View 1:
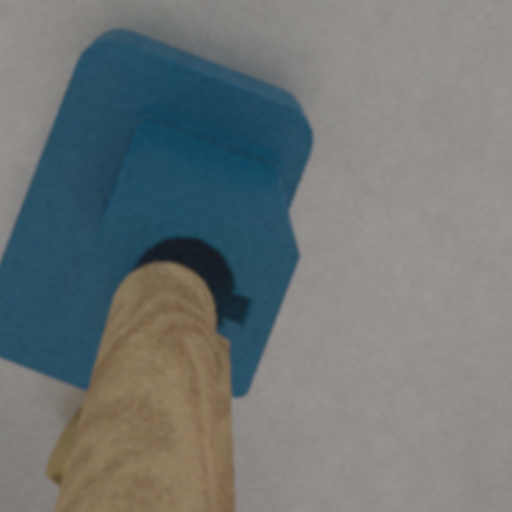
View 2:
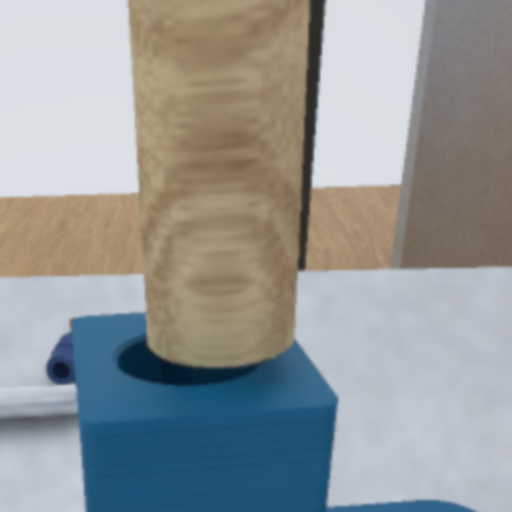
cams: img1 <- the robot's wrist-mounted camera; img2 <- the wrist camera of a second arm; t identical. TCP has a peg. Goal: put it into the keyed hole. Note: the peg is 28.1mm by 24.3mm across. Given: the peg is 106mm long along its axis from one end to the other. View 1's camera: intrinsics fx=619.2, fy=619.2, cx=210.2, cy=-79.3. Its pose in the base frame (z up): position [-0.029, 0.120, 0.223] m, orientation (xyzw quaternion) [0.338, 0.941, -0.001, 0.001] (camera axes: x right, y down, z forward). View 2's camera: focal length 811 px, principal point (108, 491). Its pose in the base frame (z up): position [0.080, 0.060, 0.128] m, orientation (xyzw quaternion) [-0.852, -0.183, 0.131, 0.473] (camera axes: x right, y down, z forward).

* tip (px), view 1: (163, 314)
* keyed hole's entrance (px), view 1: (182, 289)
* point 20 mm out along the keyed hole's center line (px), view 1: (177, 347)
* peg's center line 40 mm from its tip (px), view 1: (143, 455)
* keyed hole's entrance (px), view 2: (188, 354)
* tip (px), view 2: (220, 339)
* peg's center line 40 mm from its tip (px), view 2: (218, 70)
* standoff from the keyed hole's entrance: 3.4 mm
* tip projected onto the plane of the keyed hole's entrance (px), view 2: (219, 358)
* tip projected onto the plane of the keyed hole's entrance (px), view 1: (164, 305)
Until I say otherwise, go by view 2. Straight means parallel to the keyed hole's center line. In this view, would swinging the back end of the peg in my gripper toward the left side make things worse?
Yes
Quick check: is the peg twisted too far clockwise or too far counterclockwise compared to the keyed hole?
clockwise
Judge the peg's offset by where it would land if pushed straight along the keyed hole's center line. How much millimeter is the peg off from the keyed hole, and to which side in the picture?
5.4 mm to the right
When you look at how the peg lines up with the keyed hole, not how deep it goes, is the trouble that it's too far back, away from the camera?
No
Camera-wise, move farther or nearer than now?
Farther
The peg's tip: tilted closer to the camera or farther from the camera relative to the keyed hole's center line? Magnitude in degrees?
farther, 1 degree
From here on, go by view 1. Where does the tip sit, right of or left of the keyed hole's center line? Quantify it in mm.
left, 3.9 mm
